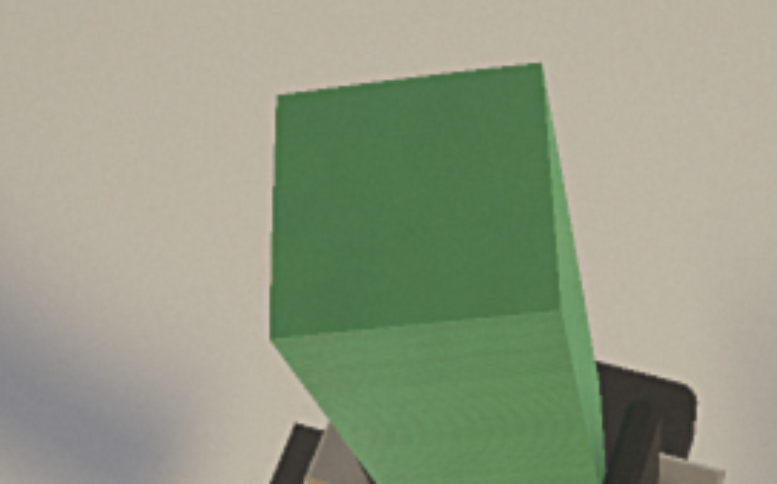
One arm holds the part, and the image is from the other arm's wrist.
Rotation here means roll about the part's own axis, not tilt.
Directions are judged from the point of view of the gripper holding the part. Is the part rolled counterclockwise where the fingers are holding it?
no
